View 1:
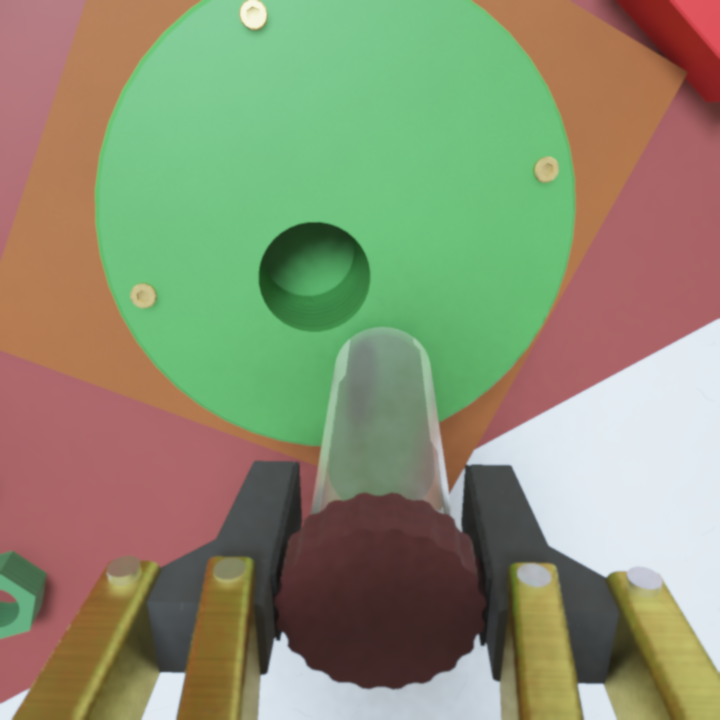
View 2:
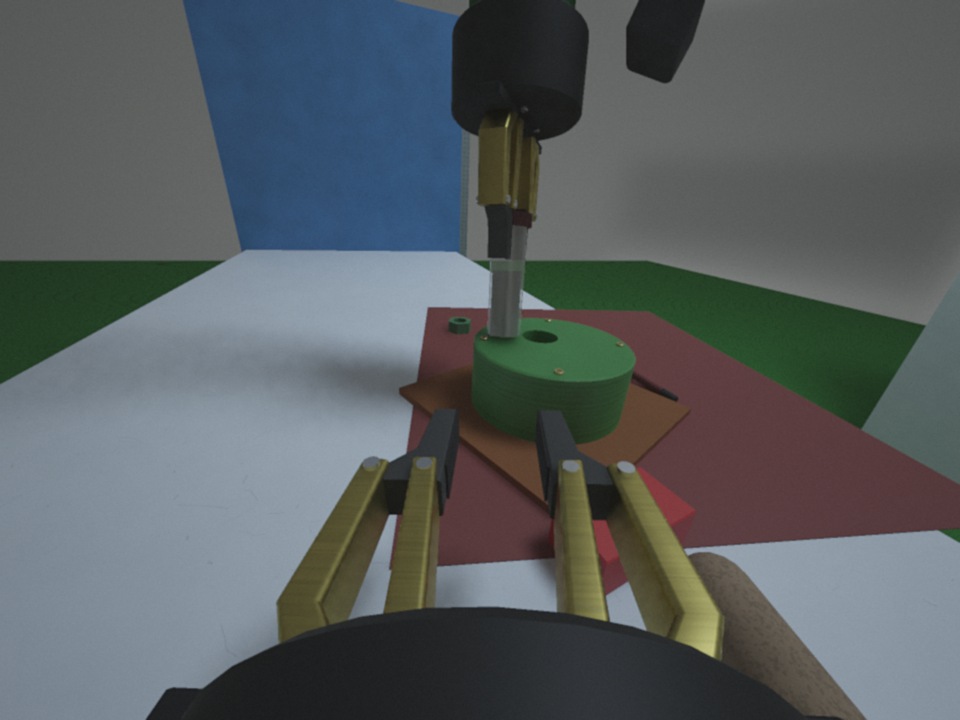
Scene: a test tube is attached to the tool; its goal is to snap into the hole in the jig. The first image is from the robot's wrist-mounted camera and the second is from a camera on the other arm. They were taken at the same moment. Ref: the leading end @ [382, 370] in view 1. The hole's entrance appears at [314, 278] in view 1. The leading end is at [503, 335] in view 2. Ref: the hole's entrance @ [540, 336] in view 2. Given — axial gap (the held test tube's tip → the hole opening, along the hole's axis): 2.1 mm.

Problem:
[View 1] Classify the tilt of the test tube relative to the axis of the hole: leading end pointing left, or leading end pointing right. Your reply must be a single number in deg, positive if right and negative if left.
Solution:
10
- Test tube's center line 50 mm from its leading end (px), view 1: [381, 476]
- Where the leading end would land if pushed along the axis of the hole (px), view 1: [381, 367]
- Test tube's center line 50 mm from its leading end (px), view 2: [507, 267]
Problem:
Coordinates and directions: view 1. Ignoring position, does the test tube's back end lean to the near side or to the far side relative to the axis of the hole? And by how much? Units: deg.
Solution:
Far side, 1°
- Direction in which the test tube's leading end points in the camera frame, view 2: [-0.04, 0.97, 0.26]
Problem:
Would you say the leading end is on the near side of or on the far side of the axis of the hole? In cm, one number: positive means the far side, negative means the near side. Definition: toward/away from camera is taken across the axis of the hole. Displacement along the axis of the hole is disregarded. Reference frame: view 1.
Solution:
2.89
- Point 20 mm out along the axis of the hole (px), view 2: [543, 312]
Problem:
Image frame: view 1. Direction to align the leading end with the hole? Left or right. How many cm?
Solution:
Left, 0.83 cm
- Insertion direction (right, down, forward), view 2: [-0.06, 0.91, 0.42]
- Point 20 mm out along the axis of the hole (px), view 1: [320, 298]
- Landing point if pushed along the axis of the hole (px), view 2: [503, 337]
